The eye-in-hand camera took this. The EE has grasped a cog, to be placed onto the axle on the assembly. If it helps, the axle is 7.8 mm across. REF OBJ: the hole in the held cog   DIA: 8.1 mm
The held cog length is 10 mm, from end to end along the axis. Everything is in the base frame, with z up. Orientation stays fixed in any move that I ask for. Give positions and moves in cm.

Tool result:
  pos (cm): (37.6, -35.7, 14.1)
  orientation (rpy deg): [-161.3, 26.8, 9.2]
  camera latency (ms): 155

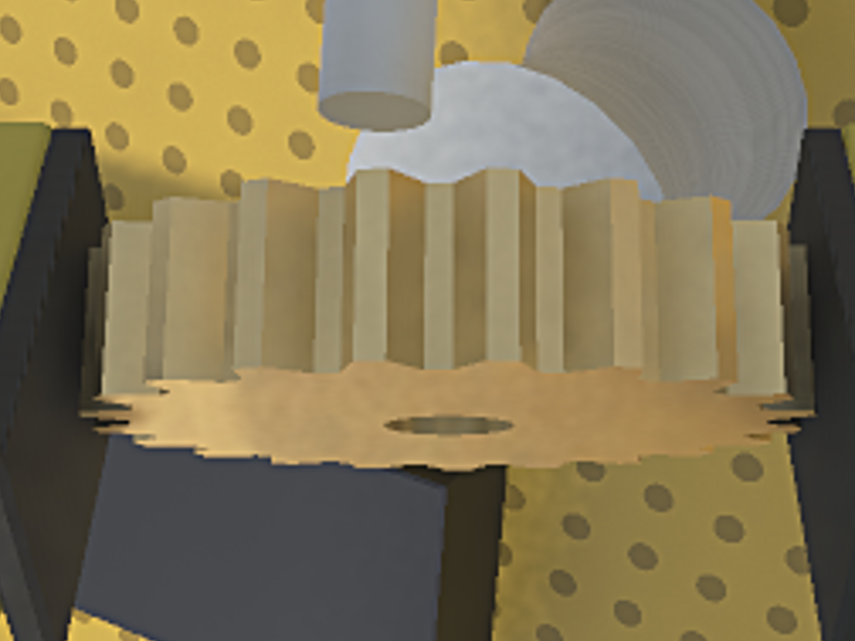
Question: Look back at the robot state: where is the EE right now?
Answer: (37.6, -35.7, 14.1)

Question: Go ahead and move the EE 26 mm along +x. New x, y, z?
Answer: (40.2, -35.7, 14.1)
